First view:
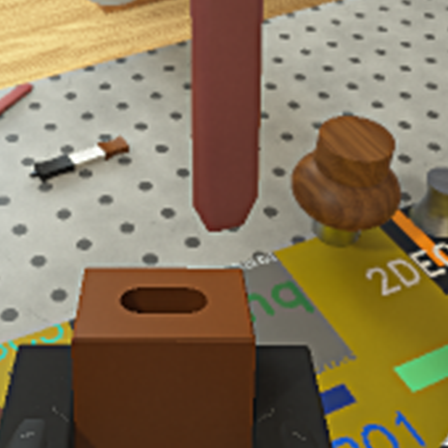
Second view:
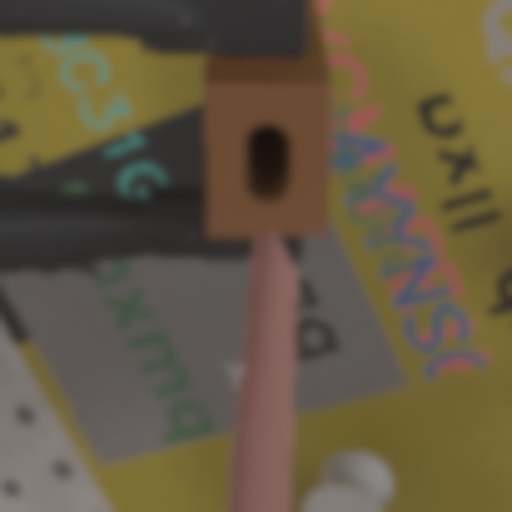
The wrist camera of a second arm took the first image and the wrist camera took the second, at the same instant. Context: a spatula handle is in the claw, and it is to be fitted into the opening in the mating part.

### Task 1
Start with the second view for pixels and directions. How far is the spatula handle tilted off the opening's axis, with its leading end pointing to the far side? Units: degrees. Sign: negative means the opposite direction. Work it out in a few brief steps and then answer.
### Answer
If it were straight, the spatula handle would be seen about 26° from end-on
It's seen about 24° from end-on
Its tail end leans 26 - 24 = 2° to the near side, so its leading end points to the far side
Final answer: +2

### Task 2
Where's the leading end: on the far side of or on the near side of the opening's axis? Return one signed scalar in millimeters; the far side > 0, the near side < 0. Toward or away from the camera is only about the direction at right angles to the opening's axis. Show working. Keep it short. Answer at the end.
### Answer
The second view: leading end at (276, 249), opening at (267, 163)
The first view: leading end at (225, 225), opening at (163, 300)
Let g be the gap along the axis, d the offset away from the second view's camera, and s the offset to the right in the second view
s ≈ 0.5 mm
In the second view it looks 12.2 mm out along the axis: 0.38 g + 0.92 d = 12.2
In the first view it looks 10.1 mm out along the axis: 0.84 g + 0.04 d + 0.54 s = 10.1
Solving: g = 11.3 mm, d = 8.6 mm
Final answer: +8.6

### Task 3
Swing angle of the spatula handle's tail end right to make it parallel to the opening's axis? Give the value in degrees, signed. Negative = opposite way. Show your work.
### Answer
Leading end at (276, 249)
50 mm back along its center line: (264, 432)
If it were straight, that would be at (289, 442)
The difference has a component of 24.3 px left
At about 8.92 px/mm, that's 24.3 / 8.92 = 2.7 mm
Its tail end leans asin(2.7 / 50) = 3° that way, so its leading end points right
Final answer: +3

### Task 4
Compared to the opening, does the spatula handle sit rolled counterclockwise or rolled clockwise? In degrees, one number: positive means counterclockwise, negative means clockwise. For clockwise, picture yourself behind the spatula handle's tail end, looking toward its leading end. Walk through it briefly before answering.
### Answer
Across its leading end, its midline runs from (269, 252) to (283, 246)
Matched to the opening, that would run from (268, 249) to (284, 249)
So it's rolled about 24° counterclockwise
Final answer: +24
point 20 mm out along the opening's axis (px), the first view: (163, 169)
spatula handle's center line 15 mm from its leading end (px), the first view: (226, 125)
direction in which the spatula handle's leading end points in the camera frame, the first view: [0.03, 0.93, 0.37]
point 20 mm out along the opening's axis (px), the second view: (271, 220)
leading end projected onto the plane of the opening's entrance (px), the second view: (274, 216)
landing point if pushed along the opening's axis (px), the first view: (223, 296)
